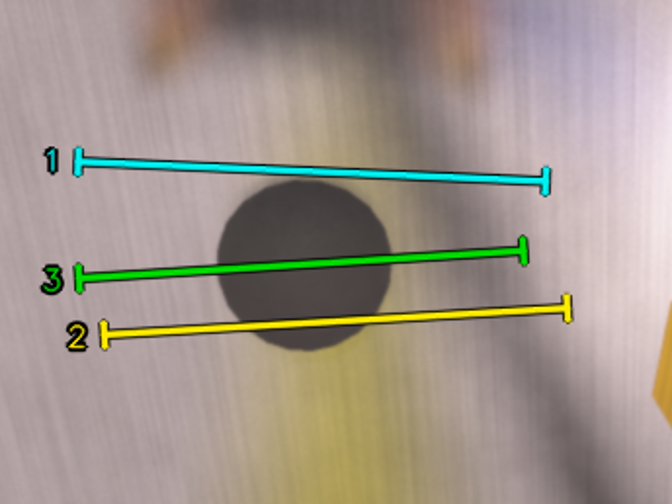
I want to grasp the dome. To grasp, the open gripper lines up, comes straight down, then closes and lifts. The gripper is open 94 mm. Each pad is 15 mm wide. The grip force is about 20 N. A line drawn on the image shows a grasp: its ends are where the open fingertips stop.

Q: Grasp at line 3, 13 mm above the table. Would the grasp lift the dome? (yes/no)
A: no
